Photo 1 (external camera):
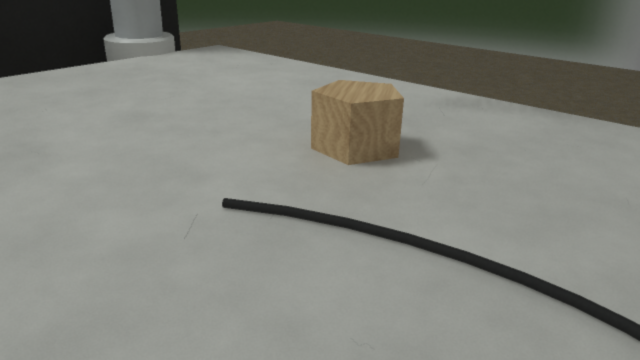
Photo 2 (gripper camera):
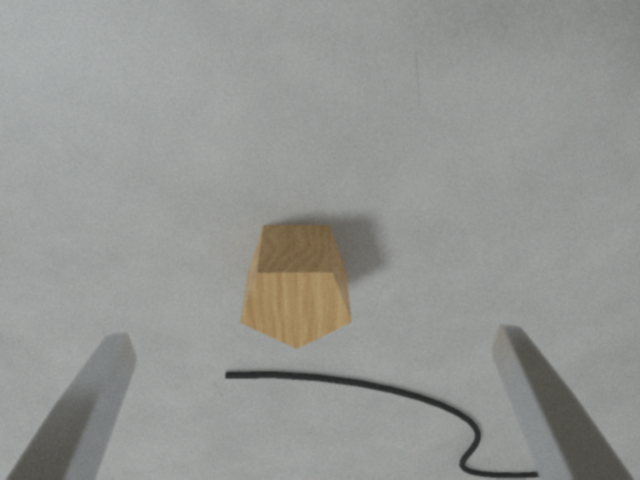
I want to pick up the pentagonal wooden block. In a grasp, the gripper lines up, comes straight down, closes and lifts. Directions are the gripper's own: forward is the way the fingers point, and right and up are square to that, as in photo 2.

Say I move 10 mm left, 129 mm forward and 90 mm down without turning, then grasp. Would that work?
Yes.

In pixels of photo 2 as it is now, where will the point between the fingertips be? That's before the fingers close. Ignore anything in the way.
[296, 269]

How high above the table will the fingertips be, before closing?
23 mm
